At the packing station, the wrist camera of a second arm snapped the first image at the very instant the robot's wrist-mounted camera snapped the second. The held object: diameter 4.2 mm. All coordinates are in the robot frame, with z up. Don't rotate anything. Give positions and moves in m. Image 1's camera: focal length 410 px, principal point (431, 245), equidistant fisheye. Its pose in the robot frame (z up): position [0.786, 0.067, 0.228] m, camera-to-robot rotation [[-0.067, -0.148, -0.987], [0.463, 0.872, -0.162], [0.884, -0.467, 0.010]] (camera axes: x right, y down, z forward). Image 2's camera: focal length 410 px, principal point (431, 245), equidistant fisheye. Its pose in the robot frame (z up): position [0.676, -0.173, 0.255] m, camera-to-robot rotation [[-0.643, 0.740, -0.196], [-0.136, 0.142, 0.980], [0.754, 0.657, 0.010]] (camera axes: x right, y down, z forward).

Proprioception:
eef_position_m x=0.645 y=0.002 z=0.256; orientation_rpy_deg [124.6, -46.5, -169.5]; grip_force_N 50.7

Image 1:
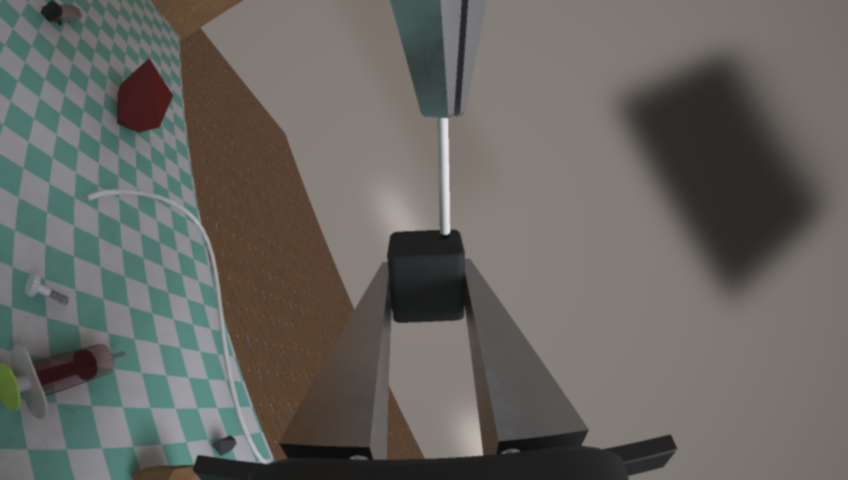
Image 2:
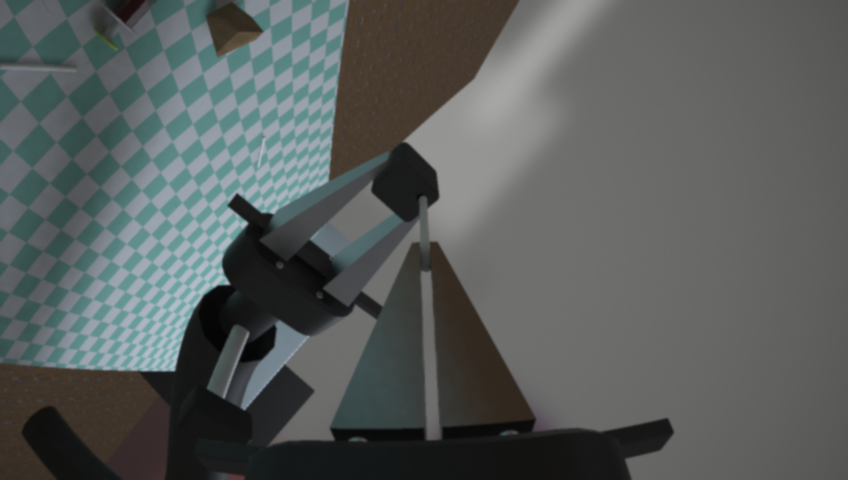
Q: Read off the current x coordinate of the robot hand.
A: 0.645

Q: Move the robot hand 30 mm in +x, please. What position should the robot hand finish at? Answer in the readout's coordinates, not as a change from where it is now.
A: x=0.675 y=0.002 z=0.256
